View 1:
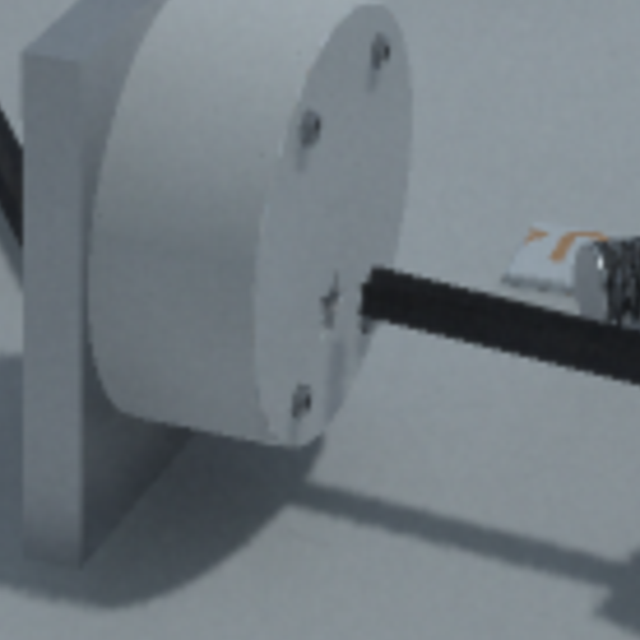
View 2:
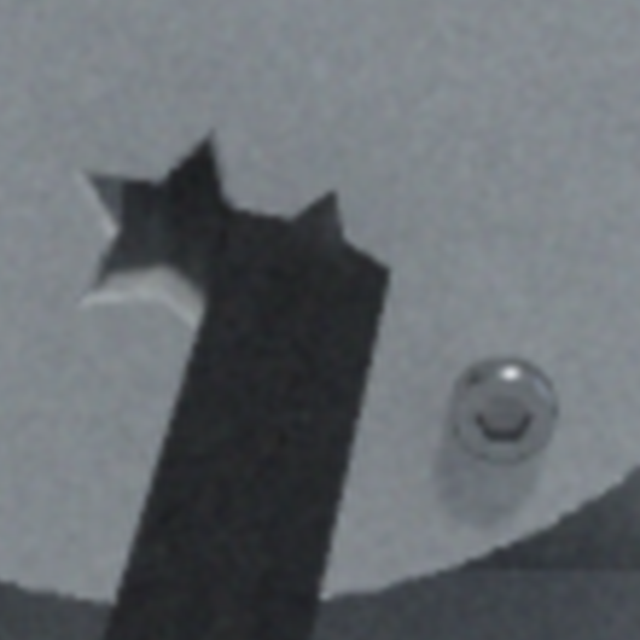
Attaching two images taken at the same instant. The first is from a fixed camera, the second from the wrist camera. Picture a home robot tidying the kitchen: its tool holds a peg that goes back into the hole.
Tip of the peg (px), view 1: (368, 292)
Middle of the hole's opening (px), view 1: (331, 307)
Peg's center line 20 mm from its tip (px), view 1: (481, 320)
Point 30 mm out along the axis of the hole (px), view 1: (508, 342)
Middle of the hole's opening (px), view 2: (177, 238)
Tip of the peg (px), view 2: (303, 262)
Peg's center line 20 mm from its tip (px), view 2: (255, 444)
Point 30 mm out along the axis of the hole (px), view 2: (144, 515)
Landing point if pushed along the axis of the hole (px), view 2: (305, 230)
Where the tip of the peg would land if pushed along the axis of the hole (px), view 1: (346, 288)
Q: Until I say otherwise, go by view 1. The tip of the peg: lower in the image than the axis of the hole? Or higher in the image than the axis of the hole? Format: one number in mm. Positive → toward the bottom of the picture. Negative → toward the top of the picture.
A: -4
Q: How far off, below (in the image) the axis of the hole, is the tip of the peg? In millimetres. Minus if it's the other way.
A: -4
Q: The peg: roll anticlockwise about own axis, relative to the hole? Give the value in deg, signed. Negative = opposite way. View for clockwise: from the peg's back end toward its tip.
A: -3.1
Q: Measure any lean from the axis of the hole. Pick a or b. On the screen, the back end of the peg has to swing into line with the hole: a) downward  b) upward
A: b
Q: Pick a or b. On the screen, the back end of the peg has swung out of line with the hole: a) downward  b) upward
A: a
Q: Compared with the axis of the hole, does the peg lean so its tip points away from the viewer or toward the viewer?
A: Away
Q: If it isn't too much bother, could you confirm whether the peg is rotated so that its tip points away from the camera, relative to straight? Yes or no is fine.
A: Yes
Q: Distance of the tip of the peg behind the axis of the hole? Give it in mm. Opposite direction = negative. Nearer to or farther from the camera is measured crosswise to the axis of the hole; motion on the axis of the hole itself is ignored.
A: 6
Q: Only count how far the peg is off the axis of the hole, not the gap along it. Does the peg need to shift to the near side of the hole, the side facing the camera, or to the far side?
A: near
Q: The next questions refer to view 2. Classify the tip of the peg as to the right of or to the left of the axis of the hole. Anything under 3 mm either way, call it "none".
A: Right
